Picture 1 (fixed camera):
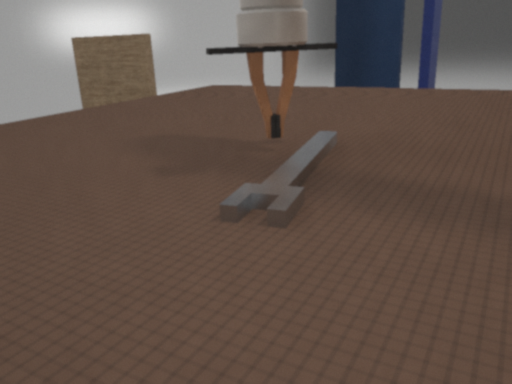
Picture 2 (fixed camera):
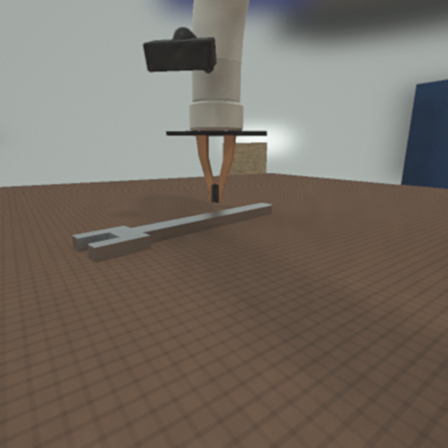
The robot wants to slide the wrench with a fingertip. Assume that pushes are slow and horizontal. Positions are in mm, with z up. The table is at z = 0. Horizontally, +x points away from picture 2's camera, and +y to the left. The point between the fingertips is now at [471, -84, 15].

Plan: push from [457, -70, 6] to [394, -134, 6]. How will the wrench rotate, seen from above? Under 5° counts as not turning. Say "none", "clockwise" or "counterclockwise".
clockwise
